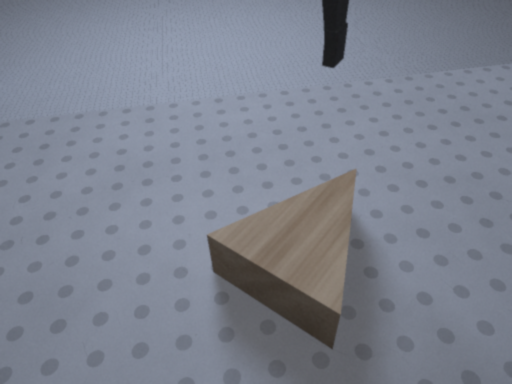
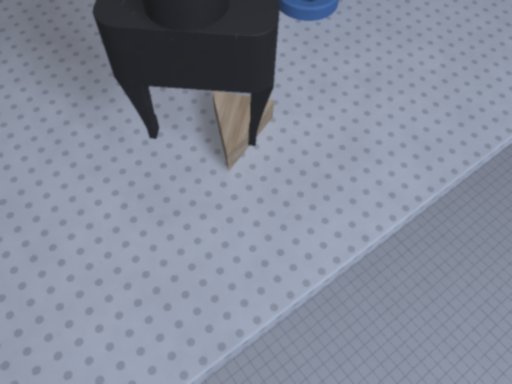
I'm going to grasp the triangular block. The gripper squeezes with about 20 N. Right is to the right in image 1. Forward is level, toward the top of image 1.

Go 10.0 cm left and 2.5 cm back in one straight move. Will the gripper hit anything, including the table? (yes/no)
no
